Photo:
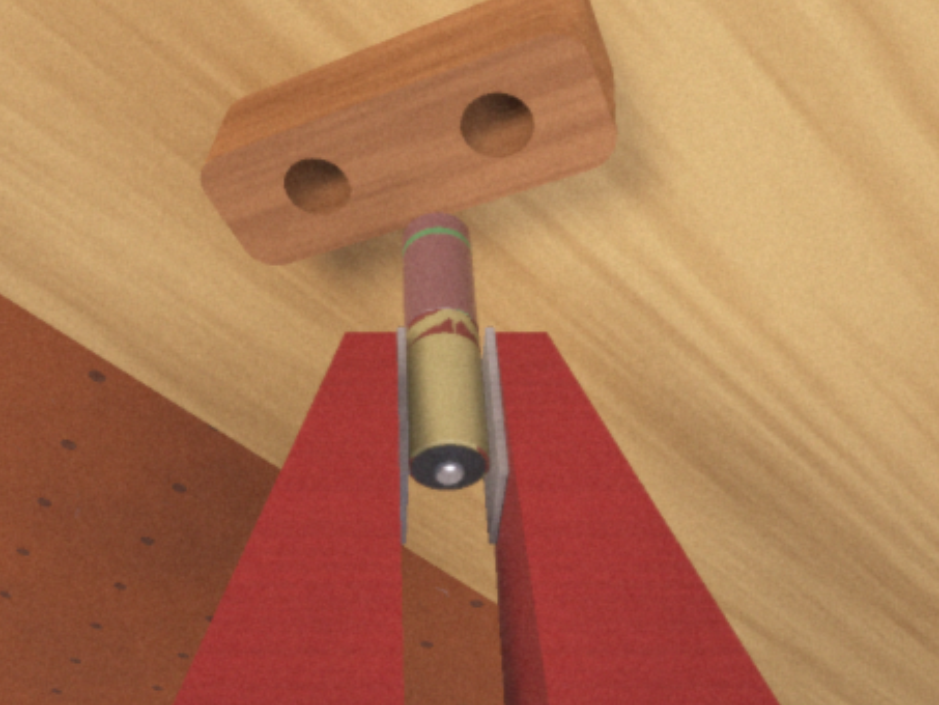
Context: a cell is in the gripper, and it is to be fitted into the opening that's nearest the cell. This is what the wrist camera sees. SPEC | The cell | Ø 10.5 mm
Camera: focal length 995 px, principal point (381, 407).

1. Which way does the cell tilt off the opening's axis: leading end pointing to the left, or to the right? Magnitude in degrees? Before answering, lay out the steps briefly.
Leading end at (436, 238)
30 mm back along its center line: (444, 384)
If it were straight, that would be at (415, 378)
The difference has a component of 29.5 px to the right
At about 7.48 px/mm, that's 29.5 / 7.48 = 3.9 mm
Its tail end leans asin(3.9 / 30) = 7° that way, so its leading end points to the left
Answer: 7 deg left
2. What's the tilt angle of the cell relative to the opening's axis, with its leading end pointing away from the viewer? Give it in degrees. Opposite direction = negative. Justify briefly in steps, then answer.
If it were straight, the cell would be seen about 38° from end-on
It's seen about 40° from end-on
Its tail end leans 40 - 38 = 2° away from the viewer, so its leading end points toward the viewer
Answer: -2
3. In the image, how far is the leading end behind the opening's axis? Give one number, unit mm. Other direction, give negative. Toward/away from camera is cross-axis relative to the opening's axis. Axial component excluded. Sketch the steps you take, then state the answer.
Leading end at (436, 238), opening at (497, 125)
Gap along the axis ≈ 38.2 mm
Pushed straight in, it lands at (456, 104)
Its miss has a component of 16.8 px toward the viewer
Scale that way ≈ 4.95 px/mm
Offset = 16.8 / 4.95 = 3.4 mm
Answer: -3.4
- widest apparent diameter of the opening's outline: 74 px
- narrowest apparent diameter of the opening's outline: 65 px
